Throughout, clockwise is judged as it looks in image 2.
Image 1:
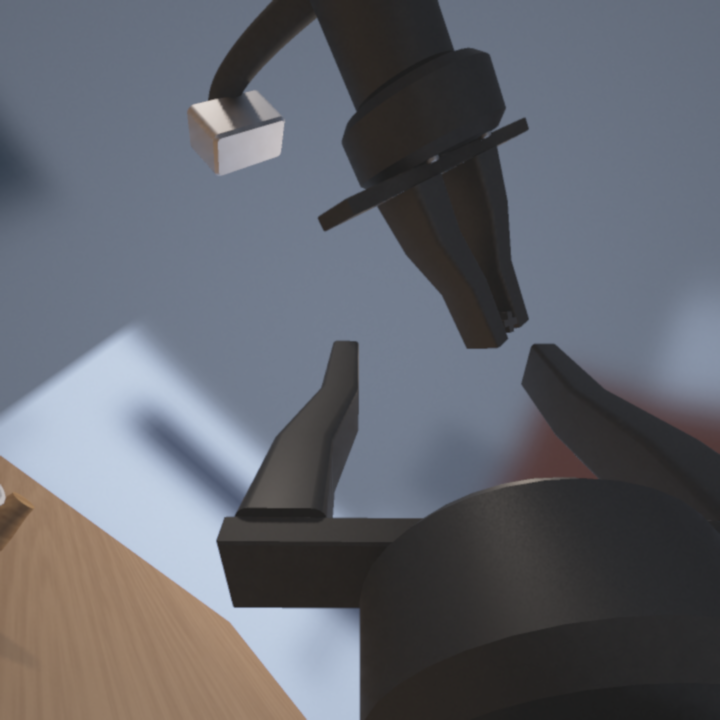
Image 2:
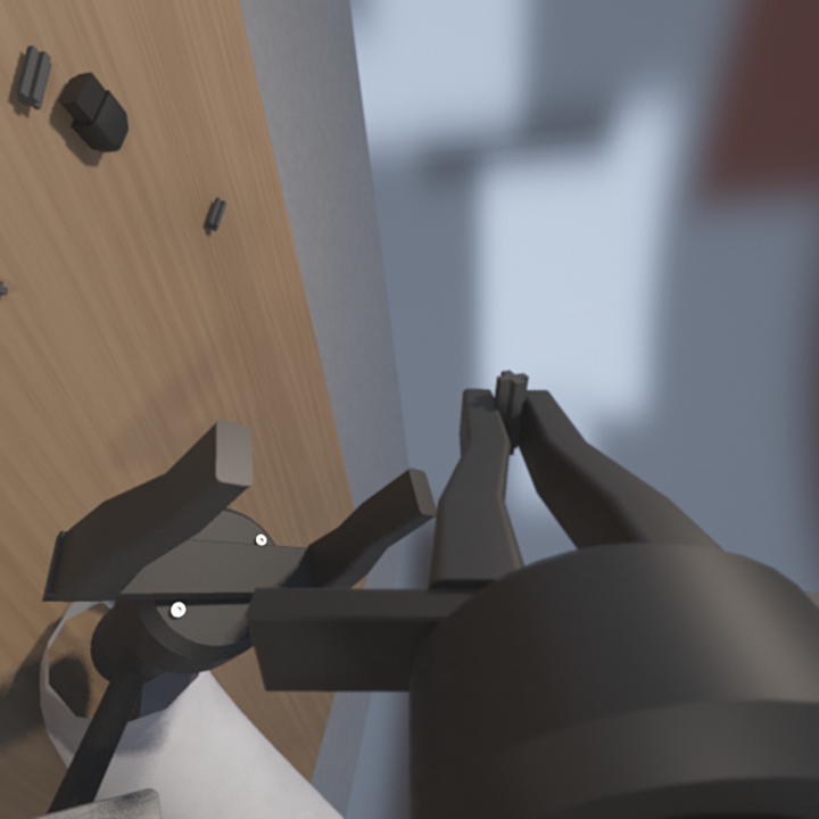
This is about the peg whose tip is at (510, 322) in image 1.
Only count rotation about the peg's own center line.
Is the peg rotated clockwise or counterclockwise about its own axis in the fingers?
counterclockwise
